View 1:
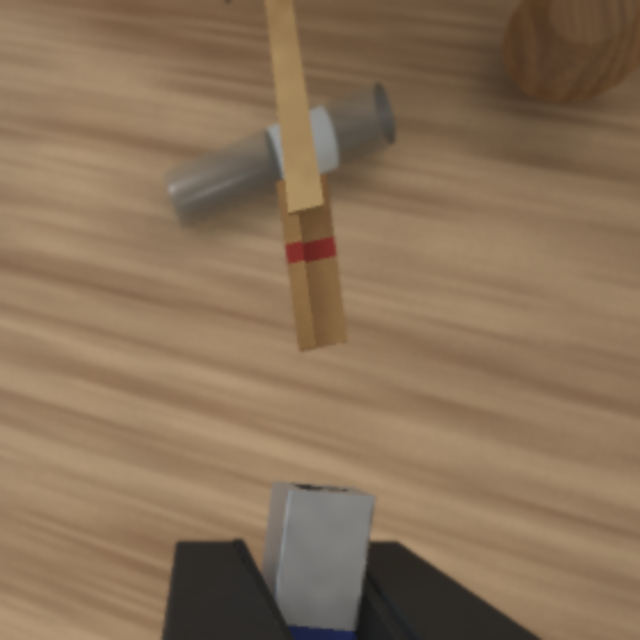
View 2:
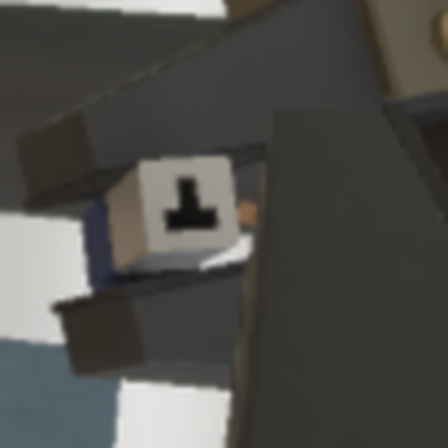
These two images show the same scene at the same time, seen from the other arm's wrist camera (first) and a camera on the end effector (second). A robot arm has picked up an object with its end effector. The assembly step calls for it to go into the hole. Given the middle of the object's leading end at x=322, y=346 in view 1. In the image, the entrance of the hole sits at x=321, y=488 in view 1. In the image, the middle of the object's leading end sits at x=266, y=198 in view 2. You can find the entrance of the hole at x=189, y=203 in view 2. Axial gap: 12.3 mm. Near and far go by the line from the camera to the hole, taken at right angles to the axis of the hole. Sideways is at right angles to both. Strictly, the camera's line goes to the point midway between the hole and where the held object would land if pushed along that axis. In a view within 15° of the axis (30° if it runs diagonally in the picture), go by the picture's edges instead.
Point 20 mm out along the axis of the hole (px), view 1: x=353, y=257
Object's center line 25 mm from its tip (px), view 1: x=284, y=47
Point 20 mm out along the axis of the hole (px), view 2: x=265, y=151
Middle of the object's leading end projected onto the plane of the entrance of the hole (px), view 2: x=218, y=226
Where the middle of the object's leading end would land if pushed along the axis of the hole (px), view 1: x=304, y=489
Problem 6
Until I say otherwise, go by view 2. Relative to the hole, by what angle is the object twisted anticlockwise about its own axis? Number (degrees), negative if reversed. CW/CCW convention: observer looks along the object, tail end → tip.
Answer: -12
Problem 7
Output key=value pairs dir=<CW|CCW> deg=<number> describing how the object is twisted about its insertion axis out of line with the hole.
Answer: dir=CW deg=12
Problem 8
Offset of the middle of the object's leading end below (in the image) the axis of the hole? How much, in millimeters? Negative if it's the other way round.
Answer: +1.9
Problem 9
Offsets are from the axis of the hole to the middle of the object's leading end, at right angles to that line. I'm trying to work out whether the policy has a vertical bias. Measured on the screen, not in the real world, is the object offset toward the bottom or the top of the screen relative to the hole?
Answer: Bottom
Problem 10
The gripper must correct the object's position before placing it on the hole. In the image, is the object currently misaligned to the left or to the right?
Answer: To the right
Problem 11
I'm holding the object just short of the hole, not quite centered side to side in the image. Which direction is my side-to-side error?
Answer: Rightward.
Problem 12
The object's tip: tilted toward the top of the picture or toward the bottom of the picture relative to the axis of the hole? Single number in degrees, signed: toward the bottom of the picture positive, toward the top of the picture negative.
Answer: -14
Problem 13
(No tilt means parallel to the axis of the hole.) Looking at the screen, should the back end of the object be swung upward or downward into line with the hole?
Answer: upward
